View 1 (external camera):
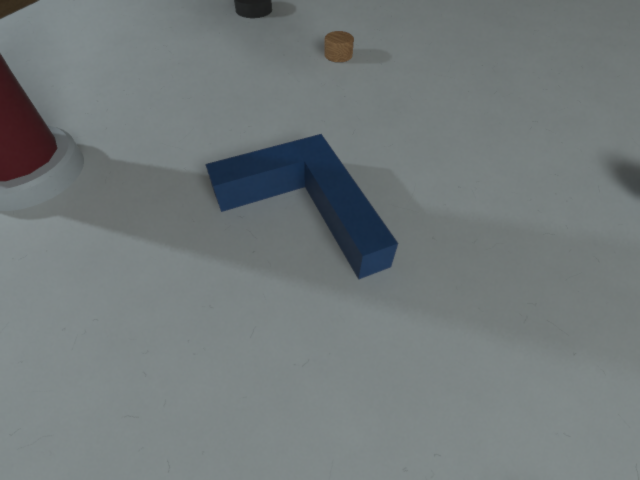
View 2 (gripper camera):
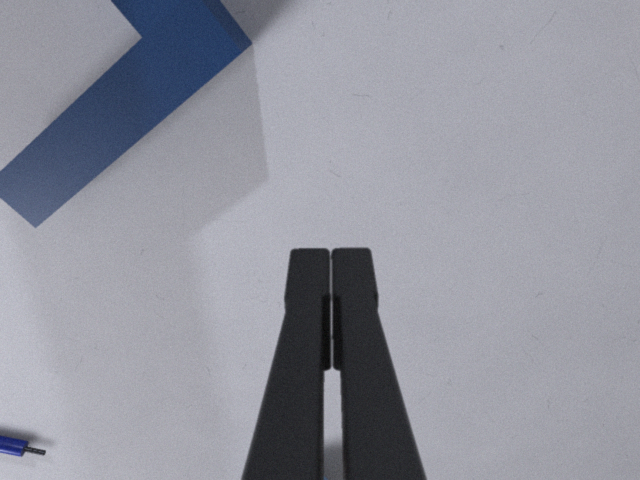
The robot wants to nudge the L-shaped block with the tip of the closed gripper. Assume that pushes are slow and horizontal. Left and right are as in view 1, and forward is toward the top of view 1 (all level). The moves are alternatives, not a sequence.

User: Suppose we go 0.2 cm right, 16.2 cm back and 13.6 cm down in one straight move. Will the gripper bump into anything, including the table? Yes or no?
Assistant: Yes

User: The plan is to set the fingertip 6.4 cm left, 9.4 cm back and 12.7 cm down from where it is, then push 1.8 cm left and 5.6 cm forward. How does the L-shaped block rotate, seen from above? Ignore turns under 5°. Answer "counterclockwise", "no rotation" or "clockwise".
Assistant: clockwise

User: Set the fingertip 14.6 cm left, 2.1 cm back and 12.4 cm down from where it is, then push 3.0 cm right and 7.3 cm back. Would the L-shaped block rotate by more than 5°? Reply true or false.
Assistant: true

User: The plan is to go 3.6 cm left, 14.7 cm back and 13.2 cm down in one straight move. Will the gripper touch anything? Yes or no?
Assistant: Yes

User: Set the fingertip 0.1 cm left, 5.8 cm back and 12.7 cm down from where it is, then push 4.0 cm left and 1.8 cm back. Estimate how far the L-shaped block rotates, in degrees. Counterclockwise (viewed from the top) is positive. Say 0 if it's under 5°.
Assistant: 0

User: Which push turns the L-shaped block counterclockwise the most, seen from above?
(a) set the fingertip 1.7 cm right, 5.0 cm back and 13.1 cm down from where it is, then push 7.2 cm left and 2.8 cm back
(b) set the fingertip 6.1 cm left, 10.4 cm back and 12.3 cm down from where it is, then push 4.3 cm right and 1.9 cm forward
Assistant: (b)

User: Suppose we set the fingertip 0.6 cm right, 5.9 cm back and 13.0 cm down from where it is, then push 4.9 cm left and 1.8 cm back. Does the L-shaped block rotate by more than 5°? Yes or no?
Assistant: No

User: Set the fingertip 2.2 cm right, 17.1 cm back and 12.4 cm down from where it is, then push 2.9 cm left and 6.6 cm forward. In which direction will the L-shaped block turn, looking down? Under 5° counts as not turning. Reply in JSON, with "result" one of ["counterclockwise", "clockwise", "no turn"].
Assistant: {"result": "counterclockwise"}

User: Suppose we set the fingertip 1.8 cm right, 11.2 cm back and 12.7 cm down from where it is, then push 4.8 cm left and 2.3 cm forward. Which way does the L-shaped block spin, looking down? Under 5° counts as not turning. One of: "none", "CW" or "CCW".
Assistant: CW

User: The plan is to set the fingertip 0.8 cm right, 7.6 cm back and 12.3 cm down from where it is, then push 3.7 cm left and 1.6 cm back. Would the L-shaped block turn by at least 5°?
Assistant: Yes

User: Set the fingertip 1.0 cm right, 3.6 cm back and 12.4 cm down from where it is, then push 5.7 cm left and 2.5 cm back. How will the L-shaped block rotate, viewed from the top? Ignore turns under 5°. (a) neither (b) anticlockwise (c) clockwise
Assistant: b

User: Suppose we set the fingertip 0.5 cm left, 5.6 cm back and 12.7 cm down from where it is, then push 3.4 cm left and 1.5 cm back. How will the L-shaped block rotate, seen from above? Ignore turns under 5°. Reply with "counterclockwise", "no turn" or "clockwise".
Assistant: no turn

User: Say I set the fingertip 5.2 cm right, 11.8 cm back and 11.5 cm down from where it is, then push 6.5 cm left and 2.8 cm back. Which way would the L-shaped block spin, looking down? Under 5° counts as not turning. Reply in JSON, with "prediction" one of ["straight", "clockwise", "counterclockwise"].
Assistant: {"prediction": "clockwise"}

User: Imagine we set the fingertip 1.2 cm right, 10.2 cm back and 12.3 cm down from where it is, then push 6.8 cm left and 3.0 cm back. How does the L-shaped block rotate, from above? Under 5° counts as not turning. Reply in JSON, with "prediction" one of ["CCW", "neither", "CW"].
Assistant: {"prediction": "CW"}

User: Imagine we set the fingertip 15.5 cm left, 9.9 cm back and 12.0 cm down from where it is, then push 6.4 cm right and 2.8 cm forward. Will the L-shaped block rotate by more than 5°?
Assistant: Yes
